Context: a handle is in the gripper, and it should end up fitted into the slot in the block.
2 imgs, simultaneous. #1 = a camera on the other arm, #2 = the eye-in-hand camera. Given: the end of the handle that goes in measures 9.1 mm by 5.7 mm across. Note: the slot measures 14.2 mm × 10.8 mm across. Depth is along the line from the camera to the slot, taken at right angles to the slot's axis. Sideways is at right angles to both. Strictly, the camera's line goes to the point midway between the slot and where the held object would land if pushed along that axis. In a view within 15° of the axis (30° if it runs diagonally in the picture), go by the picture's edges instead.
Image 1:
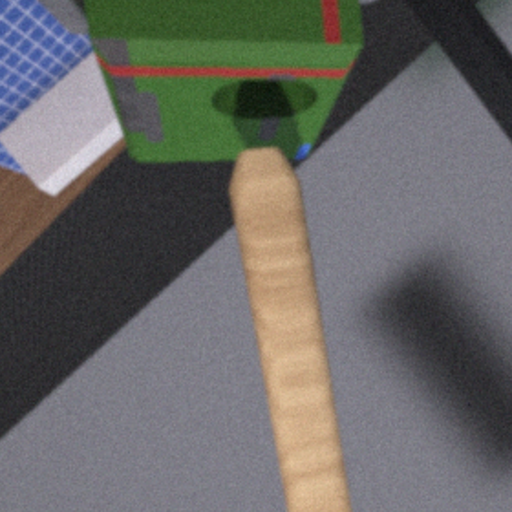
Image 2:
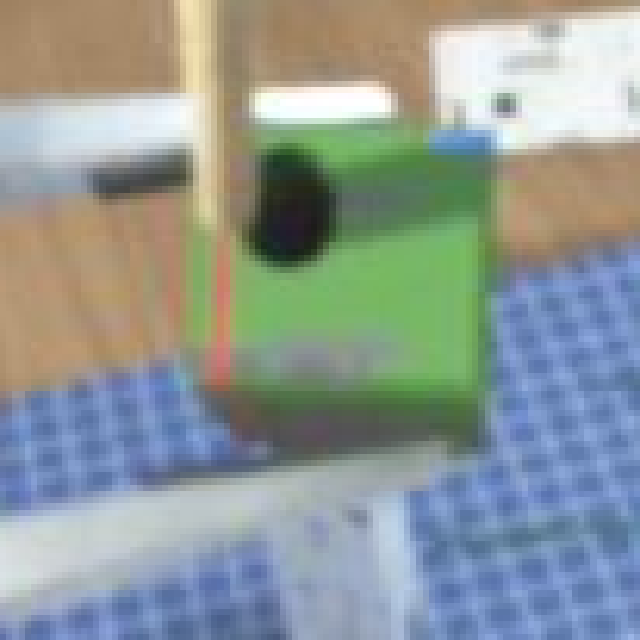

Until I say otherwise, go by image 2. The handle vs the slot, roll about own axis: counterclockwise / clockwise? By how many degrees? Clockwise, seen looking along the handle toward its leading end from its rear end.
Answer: 4° clockwise
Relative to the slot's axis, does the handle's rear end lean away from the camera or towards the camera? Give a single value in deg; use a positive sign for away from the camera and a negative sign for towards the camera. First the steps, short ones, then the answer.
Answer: Leading end at [229, 203]
30 mm back along its center line: [223, 86]
If it were straight, that would be at [183, 112]
The difference has a component of 9.2 px away from the camera
At about 11.06 px/mm, that's 9.2 / 11.06 = 0.8 mm
Its rear end leans asin(0.8 / 30) = 2° that way, so its leading end points towards the camera
Answer: 2
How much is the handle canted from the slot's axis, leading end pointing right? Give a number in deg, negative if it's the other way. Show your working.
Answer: Leading end at [229, 203]
30 mm back along its center line: [223, 86]
If it were straight, that would be at [183, 112]
The difference has a component of 47.5 px right
At about 11.18 px/mm, that's 47.5 / 11.18 = 4.2 mm
Its rear end leans asin(4.2 / 30) = 8° that way, so its leading end points left
Answer: -8
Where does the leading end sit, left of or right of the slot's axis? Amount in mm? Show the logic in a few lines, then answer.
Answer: Leading end at [229, 203], slot at [288, 207]
Gap along the axis ≈ 8.7 mm
Pushed straight in, it lands at [240, 224]
Its miss has a component of 50.7 px left
Scale that way ≈ 9.06 px/mm
Offset = 50.7 / 9.06 = 5.6 mm
Answer: 5.6 mm left
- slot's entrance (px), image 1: [265, 100]
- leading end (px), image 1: [259, 152]
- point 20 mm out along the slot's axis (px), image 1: [280, 251]
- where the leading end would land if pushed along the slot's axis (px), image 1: [251, 80]
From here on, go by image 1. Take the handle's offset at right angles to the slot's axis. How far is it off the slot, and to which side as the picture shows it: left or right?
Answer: 1.4 mm to the left
